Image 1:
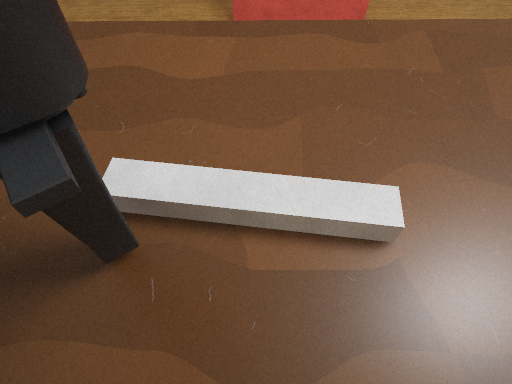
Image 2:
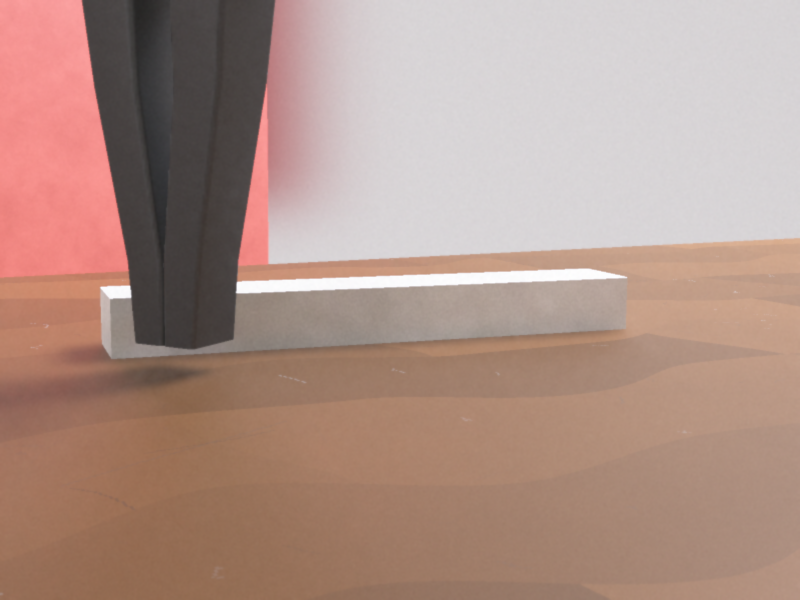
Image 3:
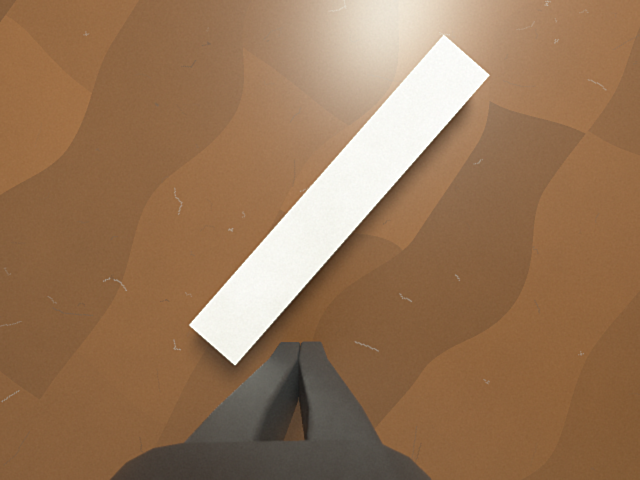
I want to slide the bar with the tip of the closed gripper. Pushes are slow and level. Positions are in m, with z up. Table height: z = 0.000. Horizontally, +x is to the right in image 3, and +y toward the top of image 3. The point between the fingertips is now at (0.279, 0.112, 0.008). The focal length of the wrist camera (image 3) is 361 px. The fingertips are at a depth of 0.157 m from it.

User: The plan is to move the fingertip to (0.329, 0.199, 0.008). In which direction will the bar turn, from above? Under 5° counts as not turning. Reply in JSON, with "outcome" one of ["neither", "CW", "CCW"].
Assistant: {"outcome": "neither"}
